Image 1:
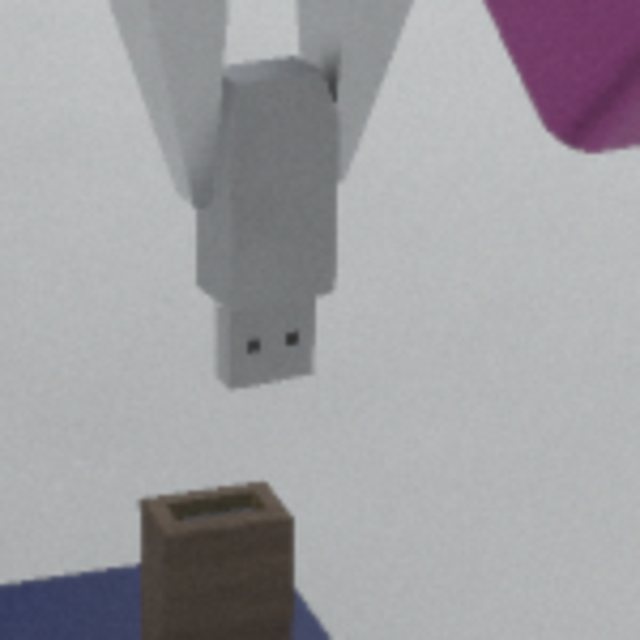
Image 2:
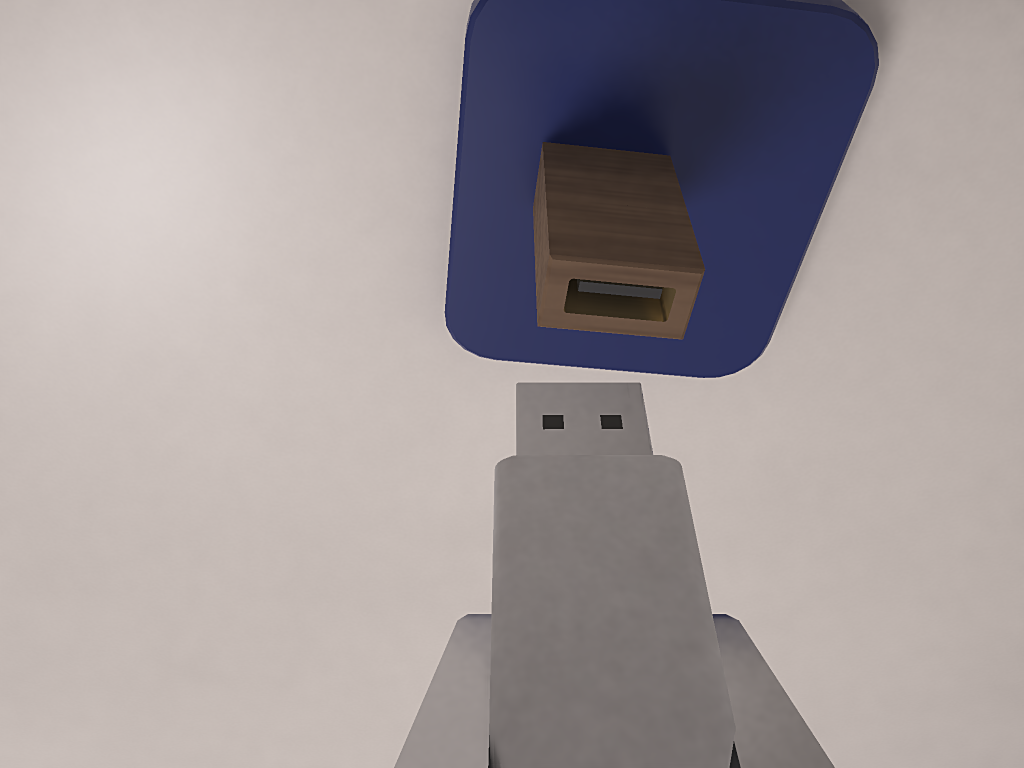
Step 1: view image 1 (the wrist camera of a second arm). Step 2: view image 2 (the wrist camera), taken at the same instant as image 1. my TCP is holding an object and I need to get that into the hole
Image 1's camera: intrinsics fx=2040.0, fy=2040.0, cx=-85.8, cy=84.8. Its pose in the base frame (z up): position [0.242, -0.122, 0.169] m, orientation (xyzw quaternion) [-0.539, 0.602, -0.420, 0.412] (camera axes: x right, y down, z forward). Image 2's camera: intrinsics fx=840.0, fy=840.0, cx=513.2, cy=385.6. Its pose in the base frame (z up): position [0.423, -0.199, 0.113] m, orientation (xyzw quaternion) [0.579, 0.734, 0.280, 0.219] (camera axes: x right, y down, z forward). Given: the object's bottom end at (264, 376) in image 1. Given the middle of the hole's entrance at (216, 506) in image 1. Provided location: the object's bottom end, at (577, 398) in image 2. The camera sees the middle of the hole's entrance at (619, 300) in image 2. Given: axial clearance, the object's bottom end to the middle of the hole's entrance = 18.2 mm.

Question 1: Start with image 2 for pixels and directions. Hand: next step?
Roll the object 7° clockwise, as seen from its back end. Shift the object 5.6 mm to the right and 2.5 mm further from the camera. Then slide it straight in.
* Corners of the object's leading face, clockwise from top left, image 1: (213, 377), (298, 361), (315, 375), (229, 391)
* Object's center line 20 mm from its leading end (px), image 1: (265, 230)
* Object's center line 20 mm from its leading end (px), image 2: (592, 567)
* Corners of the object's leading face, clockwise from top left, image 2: (515, 380), (641, 380), (636, 414), (515, 414)
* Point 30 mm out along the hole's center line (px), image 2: (652, 500)
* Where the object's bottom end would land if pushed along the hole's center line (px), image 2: (568, 289)
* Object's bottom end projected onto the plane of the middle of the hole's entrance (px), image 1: (263, 503)
